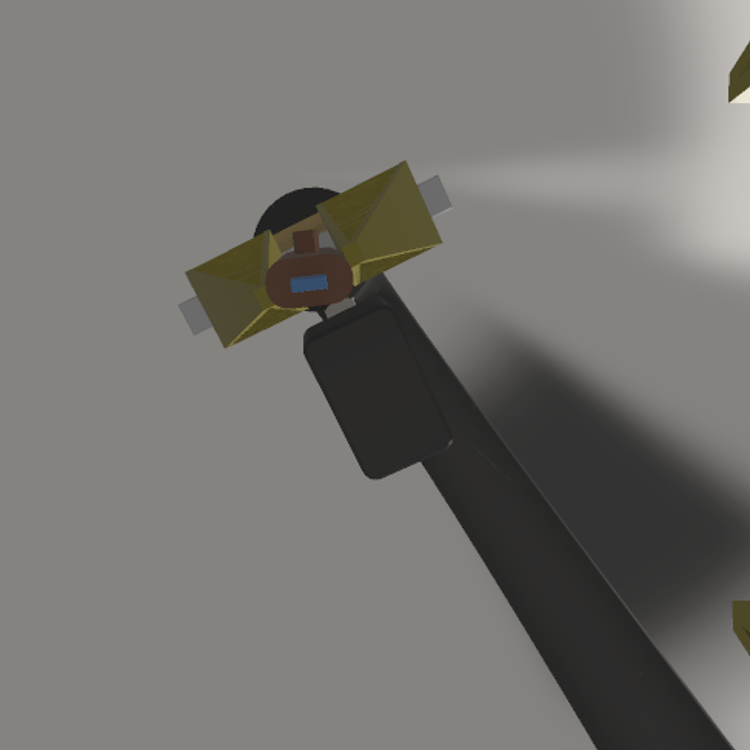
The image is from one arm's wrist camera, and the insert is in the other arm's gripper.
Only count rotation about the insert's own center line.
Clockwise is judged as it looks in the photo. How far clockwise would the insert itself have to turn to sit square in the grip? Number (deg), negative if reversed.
-19.4
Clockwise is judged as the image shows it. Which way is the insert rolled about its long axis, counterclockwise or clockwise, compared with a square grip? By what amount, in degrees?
19.4 deg clockwise
